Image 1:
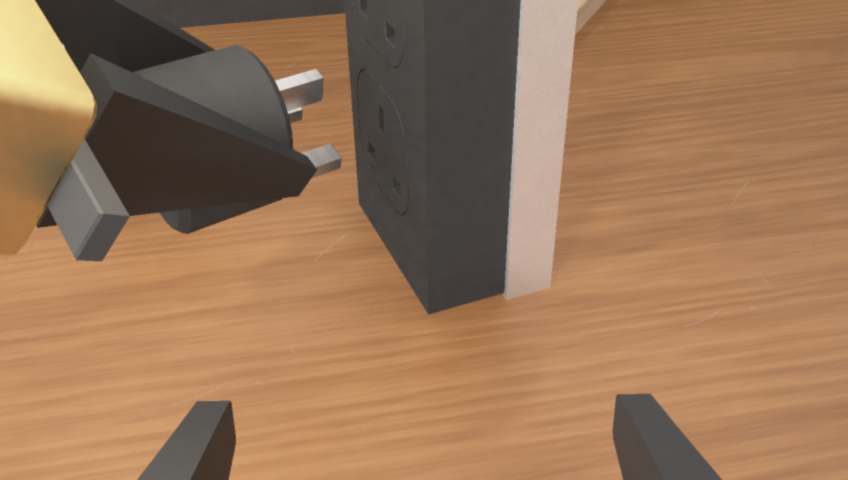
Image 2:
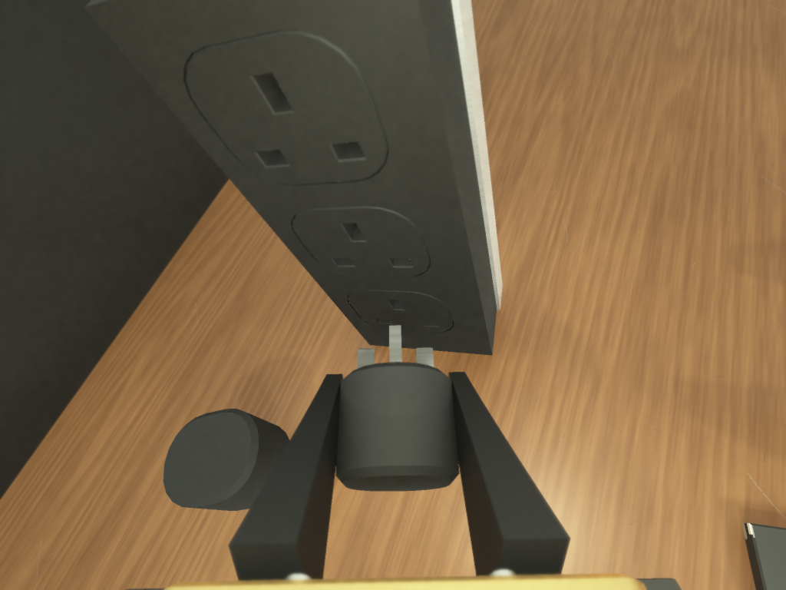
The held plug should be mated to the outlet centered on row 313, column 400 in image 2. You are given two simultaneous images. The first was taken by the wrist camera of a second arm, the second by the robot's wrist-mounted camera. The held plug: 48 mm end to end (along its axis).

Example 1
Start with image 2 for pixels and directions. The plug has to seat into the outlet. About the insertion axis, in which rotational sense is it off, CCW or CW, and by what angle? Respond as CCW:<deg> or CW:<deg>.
CW:15.9
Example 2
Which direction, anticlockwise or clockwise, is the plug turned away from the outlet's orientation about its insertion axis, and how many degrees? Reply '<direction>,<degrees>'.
clockwise,15.9
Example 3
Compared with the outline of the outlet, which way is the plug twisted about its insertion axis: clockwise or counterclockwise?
It's twisted clockwise.
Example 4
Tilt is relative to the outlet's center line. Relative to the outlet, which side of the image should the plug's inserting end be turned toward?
Right
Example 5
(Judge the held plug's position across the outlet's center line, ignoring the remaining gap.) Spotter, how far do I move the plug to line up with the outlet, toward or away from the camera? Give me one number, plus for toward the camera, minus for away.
-21.8 mm
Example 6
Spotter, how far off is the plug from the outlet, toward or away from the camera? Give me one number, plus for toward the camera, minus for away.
+21.8 mm
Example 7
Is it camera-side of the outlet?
Yes.
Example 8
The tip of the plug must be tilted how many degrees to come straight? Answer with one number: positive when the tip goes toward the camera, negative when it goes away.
+4.9°
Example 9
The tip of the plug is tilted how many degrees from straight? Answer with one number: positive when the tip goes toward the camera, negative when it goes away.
-4.9°
